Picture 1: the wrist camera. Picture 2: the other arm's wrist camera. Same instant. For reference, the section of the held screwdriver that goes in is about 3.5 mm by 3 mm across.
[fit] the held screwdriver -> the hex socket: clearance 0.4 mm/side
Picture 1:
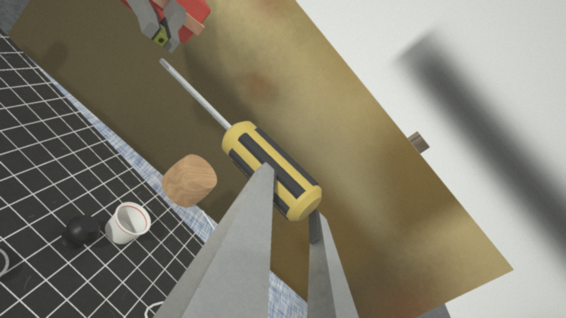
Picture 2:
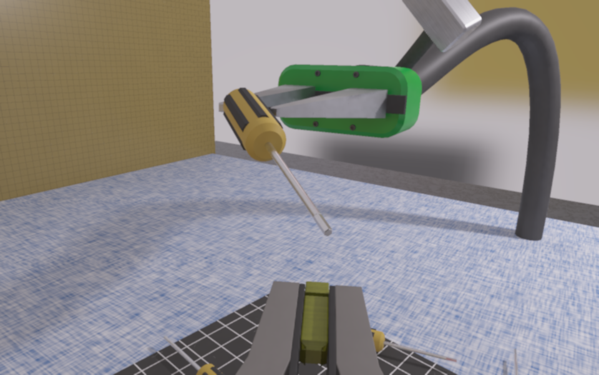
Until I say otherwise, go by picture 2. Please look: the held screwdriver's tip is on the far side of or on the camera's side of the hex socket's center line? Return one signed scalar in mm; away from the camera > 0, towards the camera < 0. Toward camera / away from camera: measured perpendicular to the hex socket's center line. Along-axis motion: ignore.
0.7
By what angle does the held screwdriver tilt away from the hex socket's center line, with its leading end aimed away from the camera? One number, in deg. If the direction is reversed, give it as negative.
9
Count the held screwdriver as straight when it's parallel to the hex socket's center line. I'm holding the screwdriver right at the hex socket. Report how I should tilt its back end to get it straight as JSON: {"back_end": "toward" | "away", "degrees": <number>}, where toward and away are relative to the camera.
{"back_end": "away", "degrees": 9}
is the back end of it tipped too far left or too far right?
left
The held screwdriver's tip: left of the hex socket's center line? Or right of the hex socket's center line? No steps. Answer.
Right
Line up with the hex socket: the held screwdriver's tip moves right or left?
Left
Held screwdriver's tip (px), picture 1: (161, 60)
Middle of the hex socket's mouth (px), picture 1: (161, 40)
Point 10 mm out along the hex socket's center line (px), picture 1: (162, 46)
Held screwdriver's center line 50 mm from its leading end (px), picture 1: (209, 108)
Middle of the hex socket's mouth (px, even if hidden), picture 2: (316, 291)
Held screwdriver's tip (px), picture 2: (328, 232)
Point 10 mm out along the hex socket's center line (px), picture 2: (318, 270)
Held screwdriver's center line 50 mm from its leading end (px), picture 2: (282, 166)
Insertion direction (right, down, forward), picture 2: [-0.07, 0.42, -0.91]
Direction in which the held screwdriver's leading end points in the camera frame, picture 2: [0.36, 0.52, -0.78]
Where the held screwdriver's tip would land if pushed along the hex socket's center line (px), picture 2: (327, 293)
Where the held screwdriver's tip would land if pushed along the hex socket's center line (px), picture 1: (157, 38)
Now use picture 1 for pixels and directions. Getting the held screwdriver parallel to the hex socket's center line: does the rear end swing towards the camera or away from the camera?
Towards
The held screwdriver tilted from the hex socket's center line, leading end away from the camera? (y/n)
No
